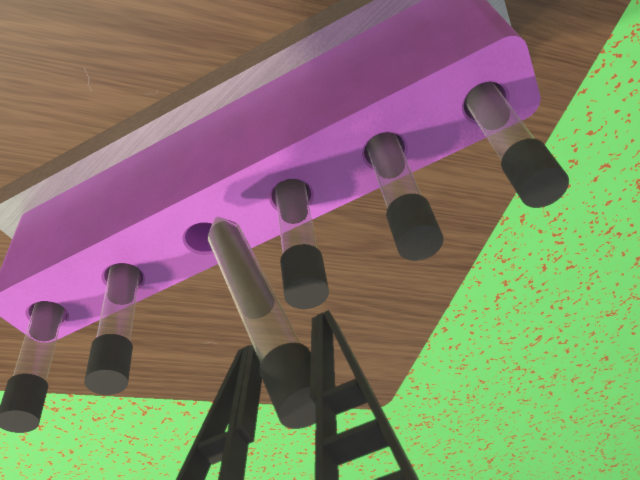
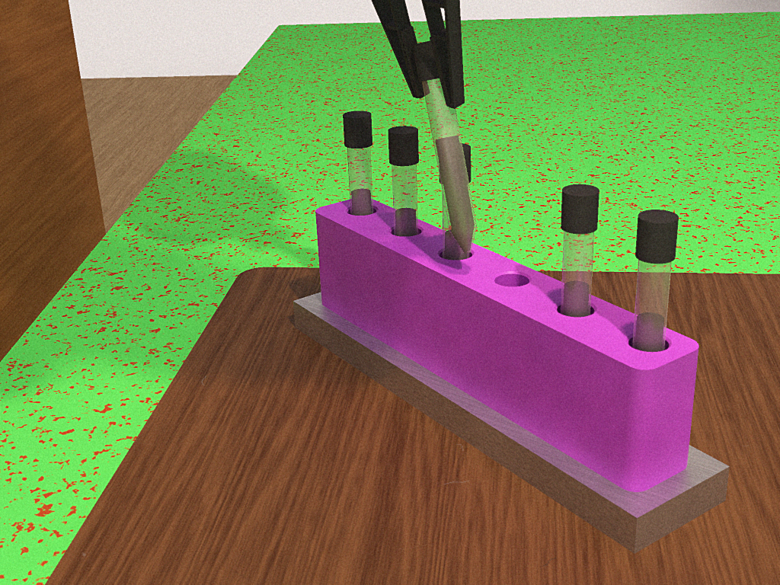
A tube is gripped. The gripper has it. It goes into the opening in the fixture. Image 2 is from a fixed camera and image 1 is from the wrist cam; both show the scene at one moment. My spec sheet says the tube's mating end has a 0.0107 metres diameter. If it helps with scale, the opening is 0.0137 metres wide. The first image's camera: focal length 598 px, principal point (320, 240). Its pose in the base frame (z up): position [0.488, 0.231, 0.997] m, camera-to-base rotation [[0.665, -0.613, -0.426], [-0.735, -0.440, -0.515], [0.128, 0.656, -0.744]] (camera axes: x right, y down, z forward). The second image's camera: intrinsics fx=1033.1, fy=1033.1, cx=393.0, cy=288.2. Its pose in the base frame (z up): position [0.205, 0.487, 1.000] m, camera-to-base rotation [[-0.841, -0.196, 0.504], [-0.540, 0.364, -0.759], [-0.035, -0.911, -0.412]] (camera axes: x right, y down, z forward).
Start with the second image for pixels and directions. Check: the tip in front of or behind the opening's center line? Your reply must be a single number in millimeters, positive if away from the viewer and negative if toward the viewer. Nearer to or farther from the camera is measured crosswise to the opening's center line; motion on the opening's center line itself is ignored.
+2.2
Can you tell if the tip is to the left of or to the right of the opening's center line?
Left
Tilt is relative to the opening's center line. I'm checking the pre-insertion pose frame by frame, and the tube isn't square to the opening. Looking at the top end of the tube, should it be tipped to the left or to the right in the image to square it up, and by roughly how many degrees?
To the right, about 10°
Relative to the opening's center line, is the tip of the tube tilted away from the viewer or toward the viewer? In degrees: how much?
Toward, 12 degrees
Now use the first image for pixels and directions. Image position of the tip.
(217, 220)
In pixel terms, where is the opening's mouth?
(204, 238)
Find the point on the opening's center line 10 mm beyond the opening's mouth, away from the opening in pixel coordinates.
(204, 258)
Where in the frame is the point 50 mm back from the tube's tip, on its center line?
(263, 316)
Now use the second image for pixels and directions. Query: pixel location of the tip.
(467, 252)
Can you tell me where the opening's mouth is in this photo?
(511, 278)
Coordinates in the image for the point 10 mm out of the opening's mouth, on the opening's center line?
(512, 255)
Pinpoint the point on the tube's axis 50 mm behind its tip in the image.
(444, 126)
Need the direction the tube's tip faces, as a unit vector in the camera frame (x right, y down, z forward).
[0.19, 0.96, 0.19]
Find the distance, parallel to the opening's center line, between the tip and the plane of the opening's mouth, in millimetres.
10.2 mm
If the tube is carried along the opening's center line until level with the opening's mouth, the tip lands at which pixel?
(467, 276)
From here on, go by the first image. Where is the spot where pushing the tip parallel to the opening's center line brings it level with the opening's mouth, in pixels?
(217, 200)
